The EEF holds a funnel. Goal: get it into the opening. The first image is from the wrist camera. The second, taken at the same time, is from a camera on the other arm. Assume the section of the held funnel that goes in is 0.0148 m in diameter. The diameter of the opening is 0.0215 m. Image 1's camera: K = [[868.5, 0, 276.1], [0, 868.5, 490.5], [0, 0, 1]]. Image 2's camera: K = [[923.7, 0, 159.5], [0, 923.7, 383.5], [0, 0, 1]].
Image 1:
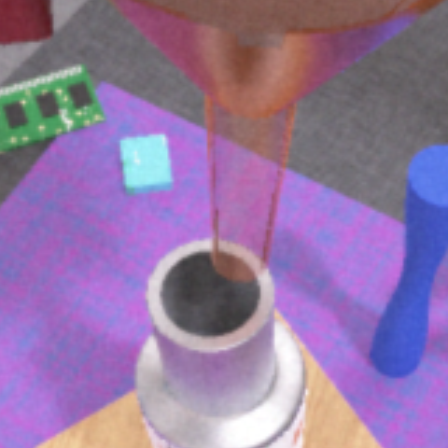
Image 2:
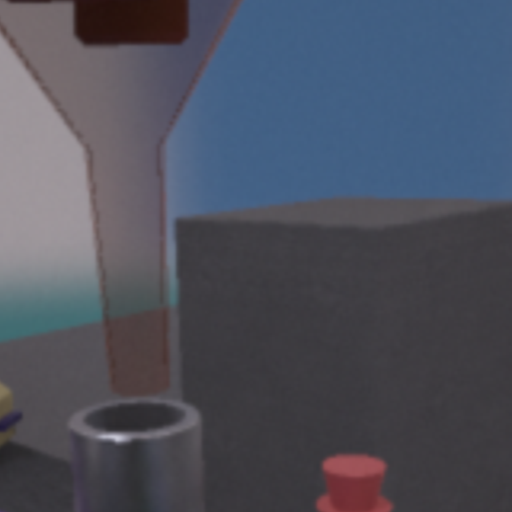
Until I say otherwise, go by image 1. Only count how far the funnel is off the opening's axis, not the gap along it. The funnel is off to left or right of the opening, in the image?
Right

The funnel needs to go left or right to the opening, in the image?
Left

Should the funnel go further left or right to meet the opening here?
left

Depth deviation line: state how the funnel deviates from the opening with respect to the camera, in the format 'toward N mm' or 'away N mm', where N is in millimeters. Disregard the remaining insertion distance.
away 2.5 mm

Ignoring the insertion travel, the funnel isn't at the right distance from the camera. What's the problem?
It's too far from the camera.

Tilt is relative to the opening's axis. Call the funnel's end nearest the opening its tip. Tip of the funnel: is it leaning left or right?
Left.

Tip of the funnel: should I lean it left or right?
Right.
